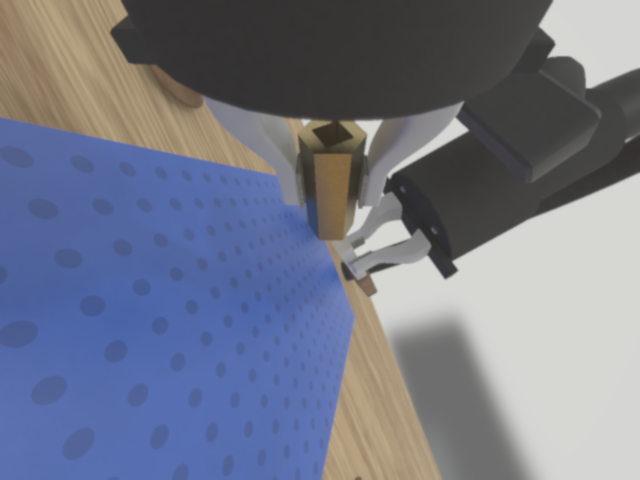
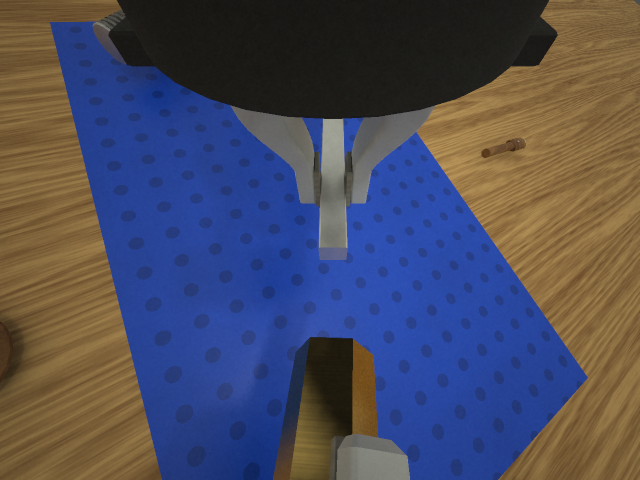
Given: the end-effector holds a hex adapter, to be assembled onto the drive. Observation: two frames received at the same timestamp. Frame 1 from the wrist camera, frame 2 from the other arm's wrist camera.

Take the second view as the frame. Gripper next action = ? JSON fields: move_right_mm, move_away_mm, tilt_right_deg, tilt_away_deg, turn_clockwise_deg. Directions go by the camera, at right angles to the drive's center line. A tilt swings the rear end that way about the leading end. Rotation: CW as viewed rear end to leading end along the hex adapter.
{"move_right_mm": -0.3, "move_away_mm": 0.7, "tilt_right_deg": 4, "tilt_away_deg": 18, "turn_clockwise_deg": 5}
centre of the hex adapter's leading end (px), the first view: [330, 224]
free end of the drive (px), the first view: [341, 244]
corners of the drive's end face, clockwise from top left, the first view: [331, 242], [345, 234], [352, 247], [338, 255]
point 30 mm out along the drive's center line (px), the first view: [329, 225]
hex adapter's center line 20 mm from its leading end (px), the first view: [331, 196]
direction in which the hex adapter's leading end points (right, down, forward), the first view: [-0.02, 0.51, 0.86]
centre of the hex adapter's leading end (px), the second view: [334, 352]
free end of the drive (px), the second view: [333, 254]
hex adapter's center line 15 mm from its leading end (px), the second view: [329, 418]
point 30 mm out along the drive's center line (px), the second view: [333, 350]
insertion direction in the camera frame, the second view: [0.00, -0.87, 0.49]
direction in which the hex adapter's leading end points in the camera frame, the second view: [0.07, -0.68, 0.73]
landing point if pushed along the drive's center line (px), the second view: [333, 253]
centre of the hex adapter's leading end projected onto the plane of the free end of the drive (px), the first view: [343, 244]
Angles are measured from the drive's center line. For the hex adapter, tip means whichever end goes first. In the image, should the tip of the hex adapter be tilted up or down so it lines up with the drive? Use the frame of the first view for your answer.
up
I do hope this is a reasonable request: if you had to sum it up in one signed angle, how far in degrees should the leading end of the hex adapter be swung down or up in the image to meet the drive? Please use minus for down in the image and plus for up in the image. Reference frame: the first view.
+11°
